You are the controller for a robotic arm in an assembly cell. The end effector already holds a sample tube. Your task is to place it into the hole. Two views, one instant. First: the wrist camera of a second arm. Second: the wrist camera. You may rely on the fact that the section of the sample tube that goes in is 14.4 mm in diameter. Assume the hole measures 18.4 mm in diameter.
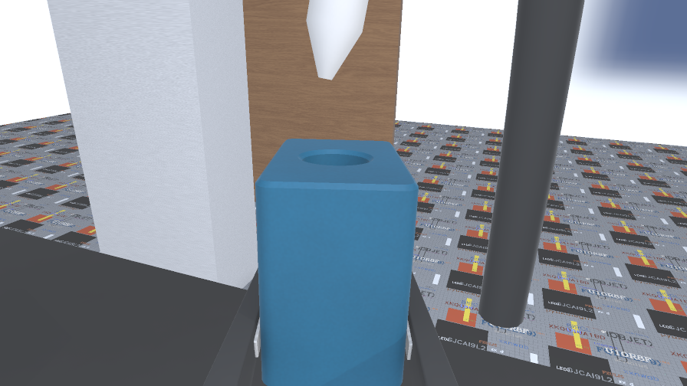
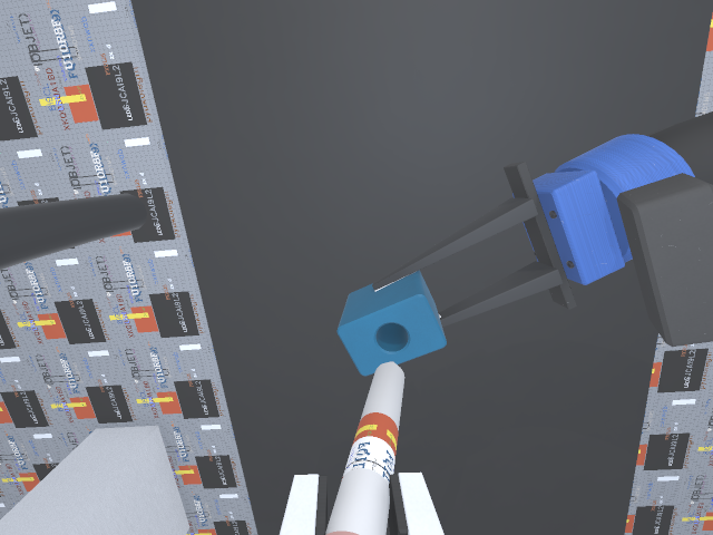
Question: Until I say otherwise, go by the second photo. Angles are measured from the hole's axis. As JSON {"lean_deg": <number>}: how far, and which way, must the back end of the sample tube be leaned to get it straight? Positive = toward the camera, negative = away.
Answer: {"lean_deg": -7.9}
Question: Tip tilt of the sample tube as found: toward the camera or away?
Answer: As found, the tip is tilted 7.9° away from the camera.
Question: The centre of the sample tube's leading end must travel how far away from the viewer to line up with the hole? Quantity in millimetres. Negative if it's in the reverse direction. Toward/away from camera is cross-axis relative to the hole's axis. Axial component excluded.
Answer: -3.6
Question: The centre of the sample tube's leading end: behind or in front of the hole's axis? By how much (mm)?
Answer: 3.6 mm behind
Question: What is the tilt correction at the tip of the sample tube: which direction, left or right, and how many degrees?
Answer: Left, 5.3°
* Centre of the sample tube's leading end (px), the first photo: [325, 78]
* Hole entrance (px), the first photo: [335, 156]
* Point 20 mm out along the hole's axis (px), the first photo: [337, 80]
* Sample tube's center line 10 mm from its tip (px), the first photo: [332, 38]
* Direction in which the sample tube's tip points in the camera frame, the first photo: [-0.19, 0.95, 0.26]
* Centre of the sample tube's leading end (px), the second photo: [392, 364]
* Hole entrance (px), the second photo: [392, 338]
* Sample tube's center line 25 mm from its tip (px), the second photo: [386, 389]
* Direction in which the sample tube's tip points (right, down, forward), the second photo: [0.20, -0.17, 0.97]
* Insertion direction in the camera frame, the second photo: [0.10, -0.30, 0.95]
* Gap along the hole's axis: 20.4 mm
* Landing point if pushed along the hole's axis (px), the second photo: [392, 344]
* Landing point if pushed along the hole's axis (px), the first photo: [324, 155]
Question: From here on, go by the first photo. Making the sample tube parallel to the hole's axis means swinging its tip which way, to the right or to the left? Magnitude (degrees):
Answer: 9.4° right
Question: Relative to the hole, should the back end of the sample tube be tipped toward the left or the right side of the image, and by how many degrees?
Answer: Toward the left side, 9.4 degrees
